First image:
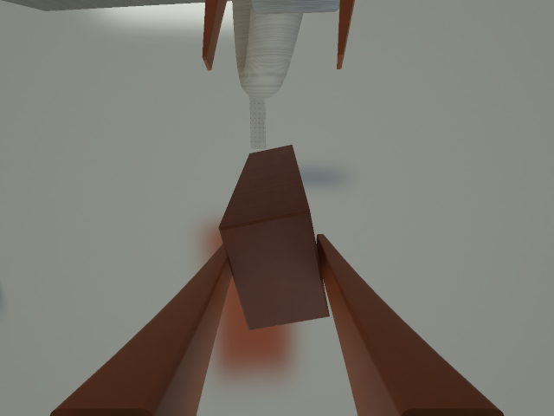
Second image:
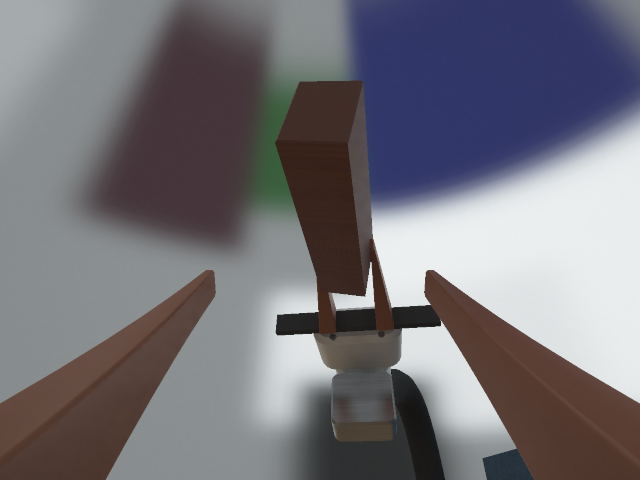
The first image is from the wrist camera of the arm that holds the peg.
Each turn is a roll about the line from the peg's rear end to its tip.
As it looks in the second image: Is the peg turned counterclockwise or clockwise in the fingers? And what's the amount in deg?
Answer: Clockwise, 12°

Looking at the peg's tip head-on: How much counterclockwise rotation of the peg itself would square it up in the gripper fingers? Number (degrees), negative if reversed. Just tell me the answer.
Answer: 12

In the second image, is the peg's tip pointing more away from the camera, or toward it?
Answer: Toward
